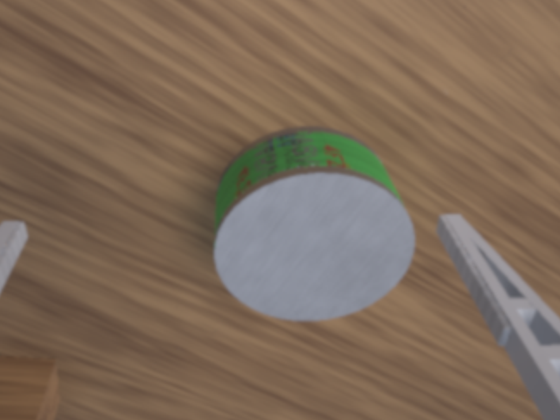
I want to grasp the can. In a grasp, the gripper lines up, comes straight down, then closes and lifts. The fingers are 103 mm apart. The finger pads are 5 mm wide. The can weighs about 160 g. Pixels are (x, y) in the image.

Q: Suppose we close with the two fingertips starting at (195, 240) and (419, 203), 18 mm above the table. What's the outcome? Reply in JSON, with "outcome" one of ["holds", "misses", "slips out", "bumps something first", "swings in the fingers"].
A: {"outcome": "holds"}
